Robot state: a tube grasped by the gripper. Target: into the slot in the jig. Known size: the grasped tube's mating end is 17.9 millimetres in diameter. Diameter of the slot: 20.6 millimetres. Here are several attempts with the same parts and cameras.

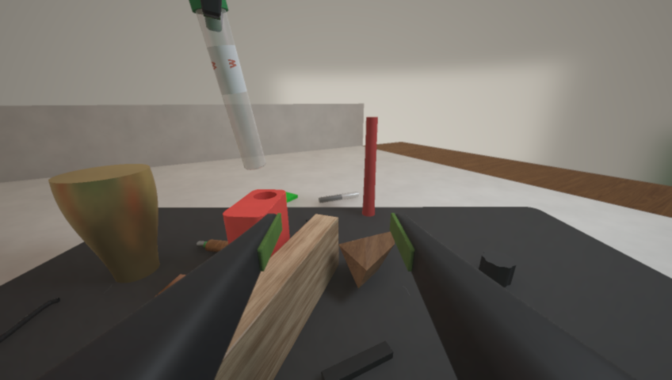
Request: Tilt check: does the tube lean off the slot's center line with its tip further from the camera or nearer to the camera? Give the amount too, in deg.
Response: 7° further

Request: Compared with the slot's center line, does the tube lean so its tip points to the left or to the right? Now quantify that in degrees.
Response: 8° right

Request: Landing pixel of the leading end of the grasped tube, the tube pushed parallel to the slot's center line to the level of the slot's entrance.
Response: (259, 197)

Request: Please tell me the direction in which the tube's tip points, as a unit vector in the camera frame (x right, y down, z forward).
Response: [0.11, 0.88, 0.47]

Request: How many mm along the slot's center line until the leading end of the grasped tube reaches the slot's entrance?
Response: 28.7 mm

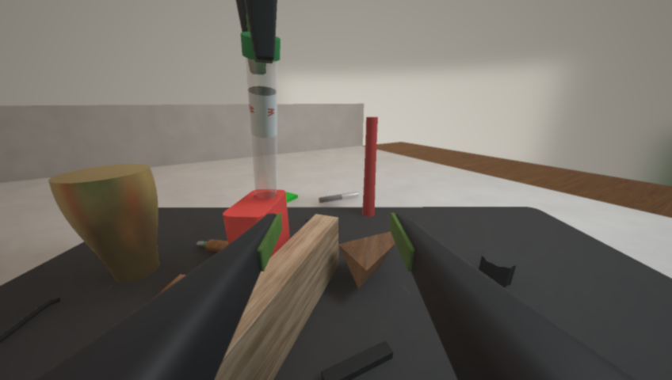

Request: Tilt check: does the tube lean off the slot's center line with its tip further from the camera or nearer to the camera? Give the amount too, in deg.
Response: 22° further

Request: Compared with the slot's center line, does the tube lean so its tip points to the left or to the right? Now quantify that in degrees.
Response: 3° left

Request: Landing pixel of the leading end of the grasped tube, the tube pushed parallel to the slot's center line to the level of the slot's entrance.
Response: (266, 198)

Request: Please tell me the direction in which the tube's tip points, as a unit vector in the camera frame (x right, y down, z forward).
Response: [-0.16, 0.77, 0.62]

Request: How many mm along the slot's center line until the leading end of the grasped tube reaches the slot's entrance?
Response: 4.8 mm

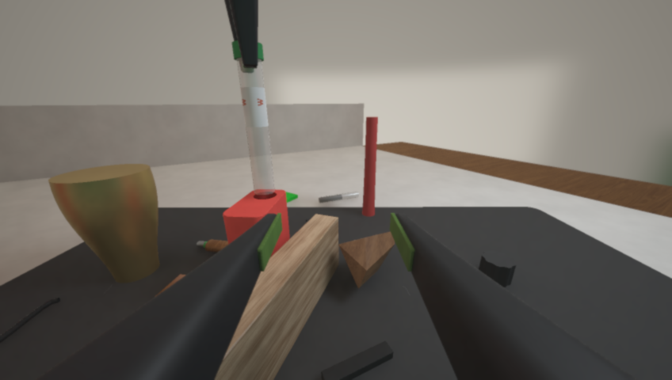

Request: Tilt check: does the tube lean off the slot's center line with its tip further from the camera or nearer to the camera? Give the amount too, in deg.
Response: 0°

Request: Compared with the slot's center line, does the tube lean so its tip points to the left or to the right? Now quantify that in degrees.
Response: 0°

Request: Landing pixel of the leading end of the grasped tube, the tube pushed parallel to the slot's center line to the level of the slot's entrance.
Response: (265, 195)

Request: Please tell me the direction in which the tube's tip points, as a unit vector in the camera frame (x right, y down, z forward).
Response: [0.01, 0.94, 0.33]

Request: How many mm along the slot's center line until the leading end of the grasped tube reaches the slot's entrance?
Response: 2.8 mm

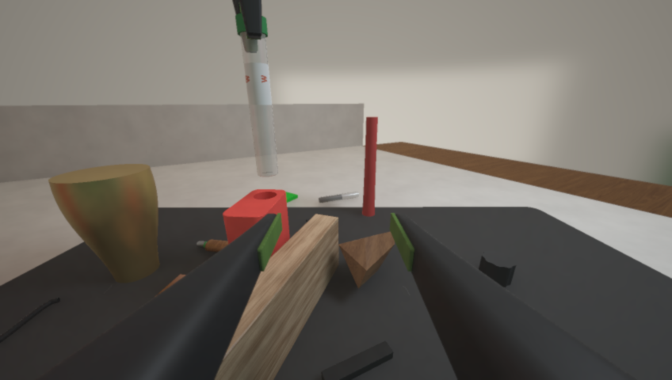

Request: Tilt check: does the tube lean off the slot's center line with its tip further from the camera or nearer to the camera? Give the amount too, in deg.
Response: 0°

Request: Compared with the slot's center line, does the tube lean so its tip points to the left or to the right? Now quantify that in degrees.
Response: 0°

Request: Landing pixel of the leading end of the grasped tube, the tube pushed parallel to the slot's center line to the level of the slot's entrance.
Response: (270, 194)

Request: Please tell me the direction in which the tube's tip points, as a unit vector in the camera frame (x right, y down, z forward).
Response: [0.01, 0.94, 0.33]

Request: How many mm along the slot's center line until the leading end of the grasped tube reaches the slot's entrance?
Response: 19.3 mm

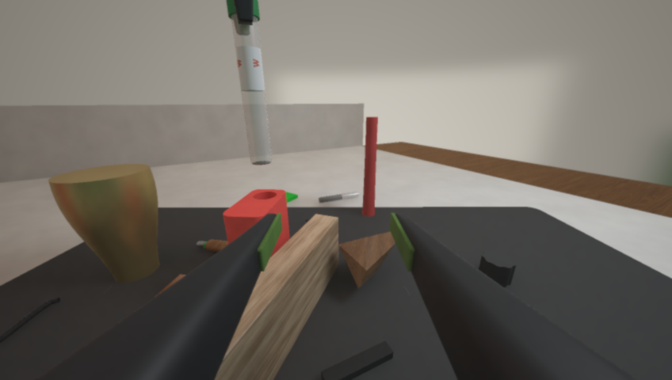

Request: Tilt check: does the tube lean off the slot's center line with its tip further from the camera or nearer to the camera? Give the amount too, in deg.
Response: 0°

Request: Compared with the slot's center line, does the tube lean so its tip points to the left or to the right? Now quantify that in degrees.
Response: 0°

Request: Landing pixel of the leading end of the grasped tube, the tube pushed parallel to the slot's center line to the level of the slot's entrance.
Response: (265, 195)

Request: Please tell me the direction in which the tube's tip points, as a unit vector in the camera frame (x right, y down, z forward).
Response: [0.01, 0.94, 0.33]

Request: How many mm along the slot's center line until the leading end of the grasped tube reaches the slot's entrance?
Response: 29.9 mm

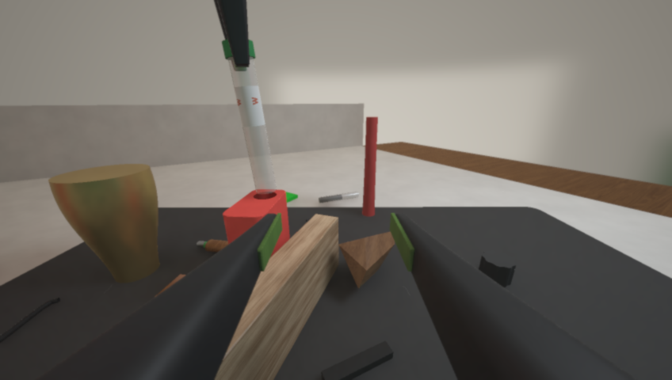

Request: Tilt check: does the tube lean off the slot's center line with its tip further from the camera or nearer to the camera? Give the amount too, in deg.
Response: 1° further

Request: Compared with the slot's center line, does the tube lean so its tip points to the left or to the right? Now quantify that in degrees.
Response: 4° right

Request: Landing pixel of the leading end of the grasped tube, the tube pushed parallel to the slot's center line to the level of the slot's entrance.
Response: (267, 195)

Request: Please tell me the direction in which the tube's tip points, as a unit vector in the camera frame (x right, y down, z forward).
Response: [0.08, 0.93, 0.36]

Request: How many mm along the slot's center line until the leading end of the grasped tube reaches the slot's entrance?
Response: 3.8 mm

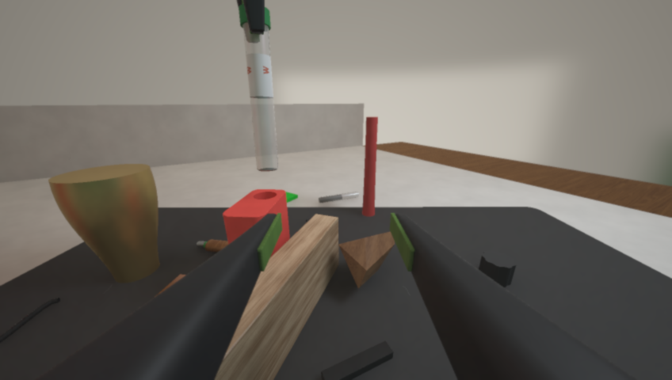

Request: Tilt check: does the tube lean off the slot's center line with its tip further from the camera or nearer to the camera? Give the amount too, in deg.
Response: 3° nearer

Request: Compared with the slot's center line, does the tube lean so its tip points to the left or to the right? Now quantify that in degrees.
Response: 1° left

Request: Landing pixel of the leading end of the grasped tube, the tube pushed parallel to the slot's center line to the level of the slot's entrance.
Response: (270, 196)

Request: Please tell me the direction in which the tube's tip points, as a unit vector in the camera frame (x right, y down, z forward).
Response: [0.00, 0.96, 0.28]

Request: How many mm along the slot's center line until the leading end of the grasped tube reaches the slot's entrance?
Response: 25.0 mm

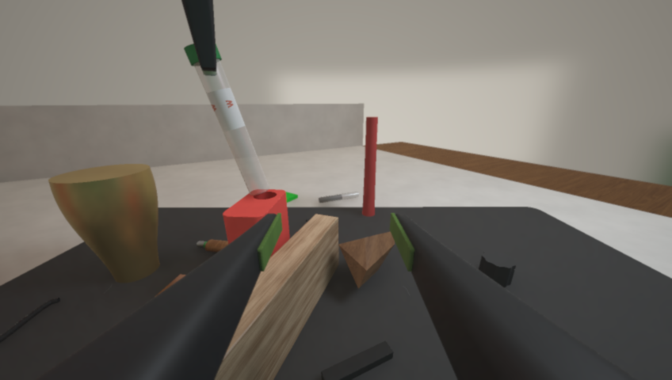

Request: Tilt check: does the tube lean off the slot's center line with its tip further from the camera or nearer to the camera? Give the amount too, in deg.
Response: 1° further

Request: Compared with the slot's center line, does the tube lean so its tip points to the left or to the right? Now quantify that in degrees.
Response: 14° right

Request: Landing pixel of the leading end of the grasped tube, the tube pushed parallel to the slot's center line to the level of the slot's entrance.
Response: (260, 194)

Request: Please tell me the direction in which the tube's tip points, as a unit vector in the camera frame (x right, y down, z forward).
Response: [0.23, 0.88, 0.41]

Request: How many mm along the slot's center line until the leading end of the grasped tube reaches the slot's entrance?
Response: 3.3 mm
